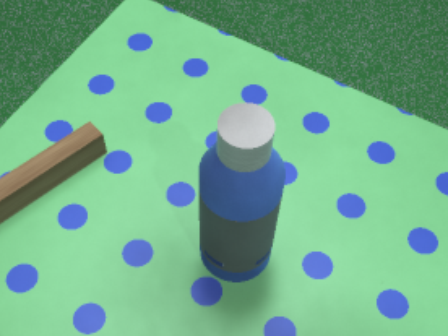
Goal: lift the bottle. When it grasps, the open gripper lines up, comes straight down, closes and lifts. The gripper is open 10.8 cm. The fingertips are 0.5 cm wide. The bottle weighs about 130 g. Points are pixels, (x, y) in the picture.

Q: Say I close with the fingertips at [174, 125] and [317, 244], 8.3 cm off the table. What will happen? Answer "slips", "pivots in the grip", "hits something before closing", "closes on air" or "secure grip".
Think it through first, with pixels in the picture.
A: Way in: clear.
The fingers overlap it by 4.9 cm from their tips.
Width at the pads: 4.6 cm
Once gripped, the pads press on it head-on.
Weight: about 130 g
Center of mass: [239, 205], 0.1 cm horizontally from the middle of where it's gripped
The pads can hold that.
Answer: secure grip
